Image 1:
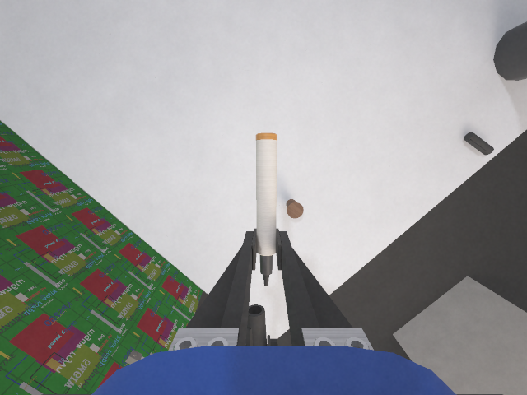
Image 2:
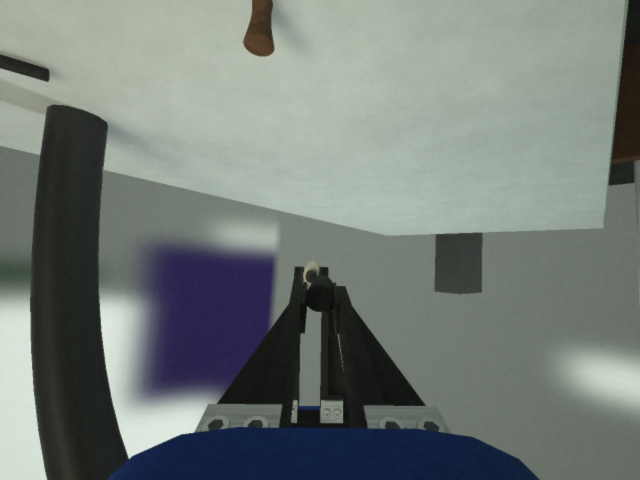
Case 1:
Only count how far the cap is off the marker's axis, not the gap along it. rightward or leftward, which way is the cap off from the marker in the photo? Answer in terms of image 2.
rightward

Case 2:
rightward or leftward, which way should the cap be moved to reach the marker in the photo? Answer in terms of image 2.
leftward

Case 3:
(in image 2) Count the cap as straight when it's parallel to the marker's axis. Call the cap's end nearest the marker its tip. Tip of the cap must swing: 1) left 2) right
1

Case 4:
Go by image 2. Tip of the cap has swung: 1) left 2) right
2

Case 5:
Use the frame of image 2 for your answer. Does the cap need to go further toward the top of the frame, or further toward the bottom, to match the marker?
Further toward the top

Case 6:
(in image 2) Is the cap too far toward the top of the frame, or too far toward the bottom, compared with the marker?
Too far toward the bottom
